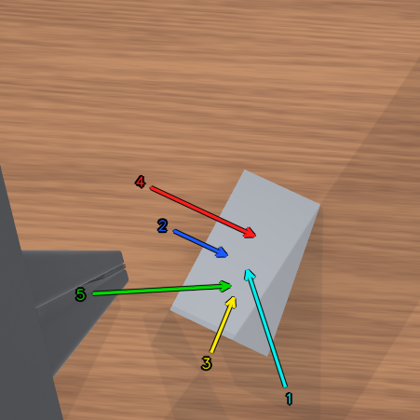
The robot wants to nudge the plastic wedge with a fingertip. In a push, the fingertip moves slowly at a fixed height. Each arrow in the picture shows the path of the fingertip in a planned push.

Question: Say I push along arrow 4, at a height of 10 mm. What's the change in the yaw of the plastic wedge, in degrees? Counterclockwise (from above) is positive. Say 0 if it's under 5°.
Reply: -34
